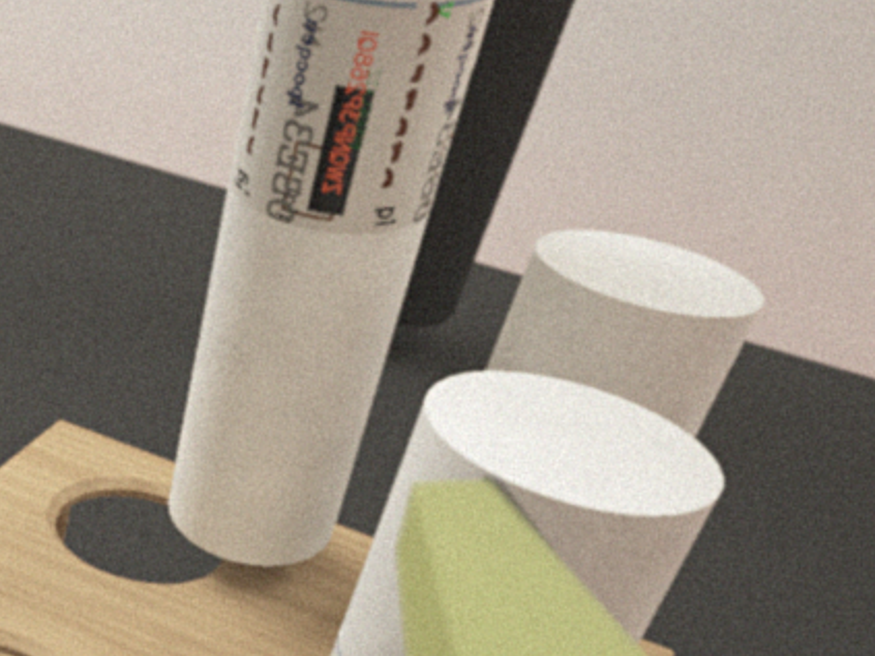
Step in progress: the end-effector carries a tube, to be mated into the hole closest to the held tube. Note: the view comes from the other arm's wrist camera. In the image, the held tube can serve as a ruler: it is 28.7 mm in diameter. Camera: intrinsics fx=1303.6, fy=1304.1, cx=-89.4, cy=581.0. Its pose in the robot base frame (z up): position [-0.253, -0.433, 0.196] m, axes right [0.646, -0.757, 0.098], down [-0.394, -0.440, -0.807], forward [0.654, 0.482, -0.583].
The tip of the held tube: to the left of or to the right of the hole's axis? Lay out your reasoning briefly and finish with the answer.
Tip at [249, 517], hole at [141, 527]
Gap along the axis ≈ 6.4 mm
Pushed straight in, it lands at [240, 546]
Its miss has a component of 101.1 px to the right
Scale that way ≈ 5.61 px/mm
Offset = 101.1 / 5.61 = 18.0 mm
Answer: right
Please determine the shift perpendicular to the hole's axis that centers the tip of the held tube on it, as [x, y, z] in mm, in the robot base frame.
[-8.7, 15.9, 0.0]
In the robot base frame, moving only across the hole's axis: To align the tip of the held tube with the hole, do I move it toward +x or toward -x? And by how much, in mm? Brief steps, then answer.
Move to the right ≈ -18.0 mm, along [0.38, -0.92, 0.00]
Move away from the viewer ≈ -1.9 mm, along [0.92, 0.38, 0.00]
x: -18.0 × 0.38 + -1.9 × 0.92 = -8.6 mm
Answer: -x, 8.6 mm
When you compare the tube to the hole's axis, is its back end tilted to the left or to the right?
left
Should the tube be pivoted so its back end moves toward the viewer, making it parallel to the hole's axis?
no
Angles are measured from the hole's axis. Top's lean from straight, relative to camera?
7° toward the camera.
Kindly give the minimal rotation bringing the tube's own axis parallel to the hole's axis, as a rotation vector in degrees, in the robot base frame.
[0, 7, 0]
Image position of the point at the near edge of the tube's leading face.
[239, 561]
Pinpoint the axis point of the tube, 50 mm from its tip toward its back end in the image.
[311, 261]
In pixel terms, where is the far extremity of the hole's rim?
[154, 487]
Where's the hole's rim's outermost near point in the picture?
[126, 572]
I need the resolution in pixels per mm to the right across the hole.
5.5
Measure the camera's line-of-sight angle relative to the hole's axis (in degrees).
58°
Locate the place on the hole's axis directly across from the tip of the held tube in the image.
[148, 497]
